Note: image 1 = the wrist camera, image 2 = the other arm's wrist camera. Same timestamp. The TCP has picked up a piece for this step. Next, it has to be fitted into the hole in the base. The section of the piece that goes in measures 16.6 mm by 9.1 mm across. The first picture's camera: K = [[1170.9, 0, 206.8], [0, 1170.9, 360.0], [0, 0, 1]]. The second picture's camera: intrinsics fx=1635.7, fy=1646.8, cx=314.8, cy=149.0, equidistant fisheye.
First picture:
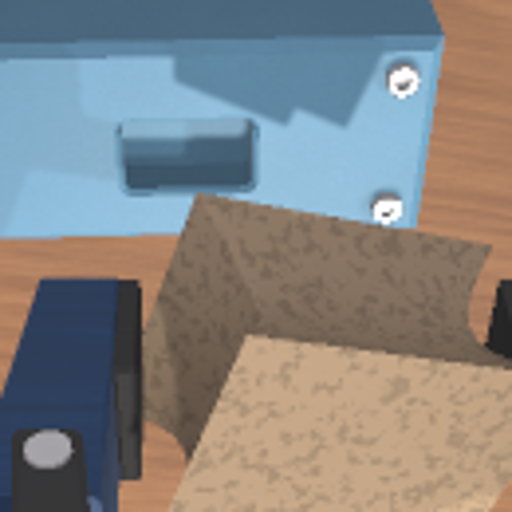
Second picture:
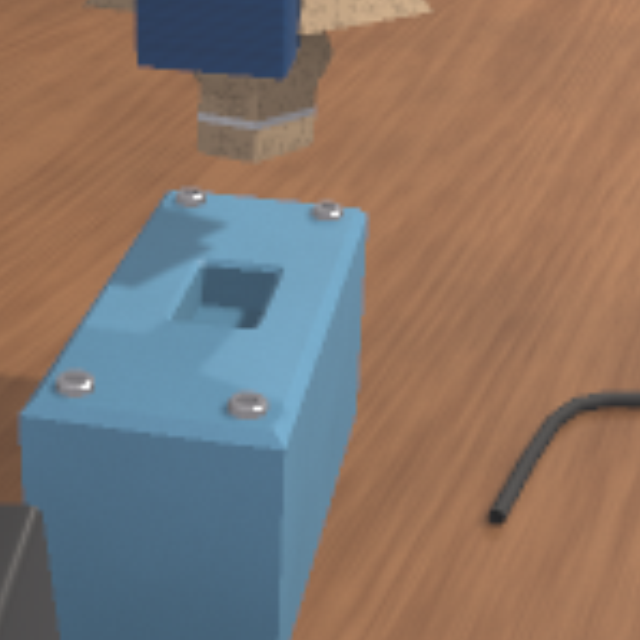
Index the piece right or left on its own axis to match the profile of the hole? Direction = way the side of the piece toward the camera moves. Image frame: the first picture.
left
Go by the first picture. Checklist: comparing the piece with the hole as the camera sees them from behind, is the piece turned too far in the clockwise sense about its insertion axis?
Yes
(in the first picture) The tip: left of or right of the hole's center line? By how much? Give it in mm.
9.4 mm right
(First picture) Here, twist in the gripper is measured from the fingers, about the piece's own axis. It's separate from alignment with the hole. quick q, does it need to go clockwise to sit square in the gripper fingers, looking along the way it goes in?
no
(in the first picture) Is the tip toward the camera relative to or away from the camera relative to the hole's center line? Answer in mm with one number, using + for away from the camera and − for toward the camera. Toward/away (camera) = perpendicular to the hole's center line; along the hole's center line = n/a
2.6
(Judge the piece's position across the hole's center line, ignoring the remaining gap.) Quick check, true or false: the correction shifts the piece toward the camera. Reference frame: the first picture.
True
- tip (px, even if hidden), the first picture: (262, 236)
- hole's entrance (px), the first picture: (187, 157)
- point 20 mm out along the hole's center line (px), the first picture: (192, 239)
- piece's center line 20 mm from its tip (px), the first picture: (301, 331)
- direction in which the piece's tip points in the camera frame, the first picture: [-0.20, -0.66, 0.72]
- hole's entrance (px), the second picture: (226, 292)
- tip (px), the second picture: (255, 149)
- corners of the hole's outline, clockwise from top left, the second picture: (200, 259), (279, 268), (253, 327), (168, 317)
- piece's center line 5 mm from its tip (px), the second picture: (257, 113)
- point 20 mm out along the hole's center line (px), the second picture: (228, 154)
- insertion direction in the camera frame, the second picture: [-0.04, 0.93, 0.35]
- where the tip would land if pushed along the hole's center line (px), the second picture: (252, 264)
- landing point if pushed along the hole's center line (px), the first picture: (253, 166)
